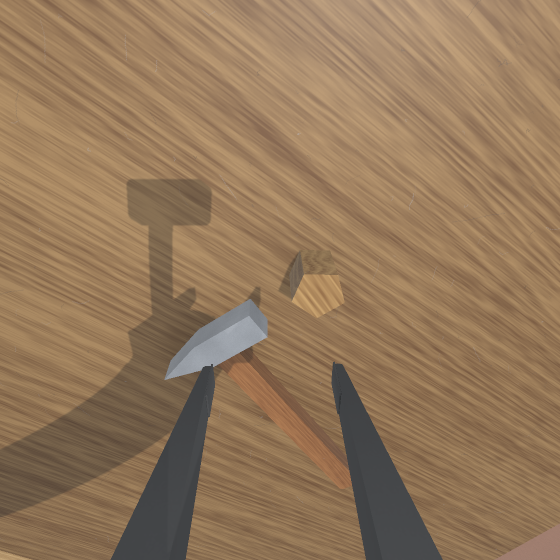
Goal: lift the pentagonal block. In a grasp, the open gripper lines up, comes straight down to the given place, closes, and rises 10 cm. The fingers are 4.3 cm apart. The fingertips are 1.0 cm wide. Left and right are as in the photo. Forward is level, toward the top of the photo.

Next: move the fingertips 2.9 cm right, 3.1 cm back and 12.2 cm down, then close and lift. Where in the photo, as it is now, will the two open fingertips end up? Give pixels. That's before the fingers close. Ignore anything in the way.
[283, 282] and [346, 281]

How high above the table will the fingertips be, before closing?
2.4 cm

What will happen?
It's held firmly, and lifts cleanly.

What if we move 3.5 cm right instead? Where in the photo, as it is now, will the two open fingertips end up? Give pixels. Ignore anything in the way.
[310, 372] and [427, 370]

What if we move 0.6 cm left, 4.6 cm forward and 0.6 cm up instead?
[178, 269] and [325, 268]

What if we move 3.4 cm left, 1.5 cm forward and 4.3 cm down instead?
[145, 282] and [243, 281]

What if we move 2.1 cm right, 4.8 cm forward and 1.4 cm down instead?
[269, 237] and [396, 235]
